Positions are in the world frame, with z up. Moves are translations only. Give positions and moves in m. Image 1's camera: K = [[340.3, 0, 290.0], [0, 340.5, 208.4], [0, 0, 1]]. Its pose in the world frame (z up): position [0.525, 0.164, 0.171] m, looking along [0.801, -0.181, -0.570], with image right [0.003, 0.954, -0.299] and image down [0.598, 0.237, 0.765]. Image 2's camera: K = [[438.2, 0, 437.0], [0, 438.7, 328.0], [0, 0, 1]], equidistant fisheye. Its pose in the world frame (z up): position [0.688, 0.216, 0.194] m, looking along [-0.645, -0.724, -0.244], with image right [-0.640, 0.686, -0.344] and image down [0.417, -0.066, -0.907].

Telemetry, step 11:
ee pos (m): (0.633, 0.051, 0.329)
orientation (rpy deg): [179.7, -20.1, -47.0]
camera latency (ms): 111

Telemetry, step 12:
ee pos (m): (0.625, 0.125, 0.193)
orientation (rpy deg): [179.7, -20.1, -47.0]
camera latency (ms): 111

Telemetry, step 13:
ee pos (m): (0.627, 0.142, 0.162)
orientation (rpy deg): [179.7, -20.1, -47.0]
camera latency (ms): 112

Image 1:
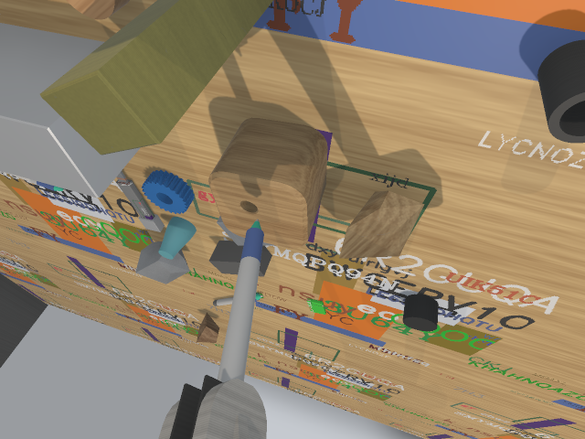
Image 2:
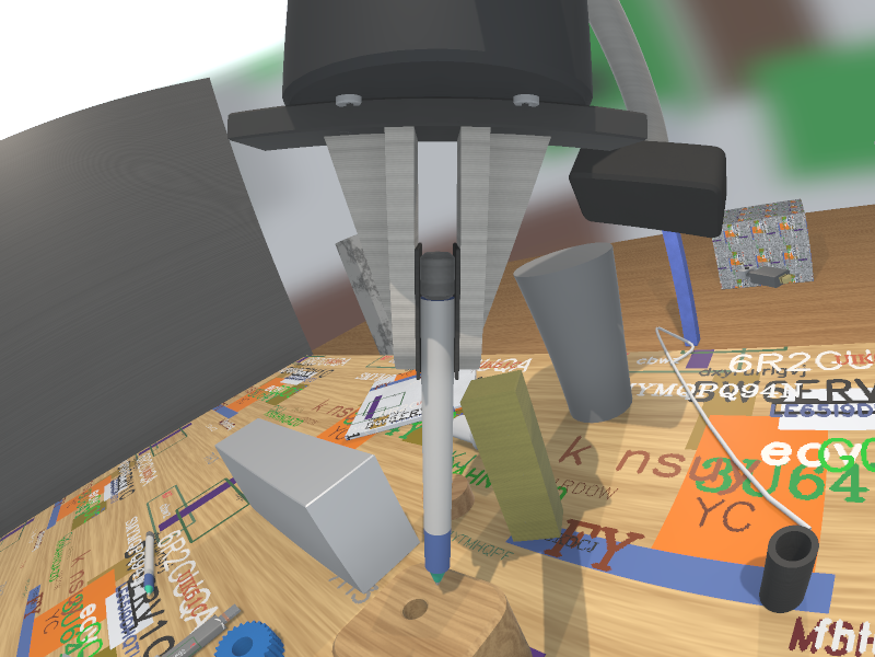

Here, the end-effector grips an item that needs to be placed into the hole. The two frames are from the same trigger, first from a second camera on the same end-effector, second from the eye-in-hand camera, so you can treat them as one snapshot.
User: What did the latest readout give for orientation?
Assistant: [179.7, -20.1, -47.0]
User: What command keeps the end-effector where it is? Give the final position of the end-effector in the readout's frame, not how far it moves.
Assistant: (0.627, 0.142, 0.162)
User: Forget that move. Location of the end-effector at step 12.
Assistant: (0.625, 0.125, 0.193)
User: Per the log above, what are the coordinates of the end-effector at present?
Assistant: (0.627, 0.142, 0.162)
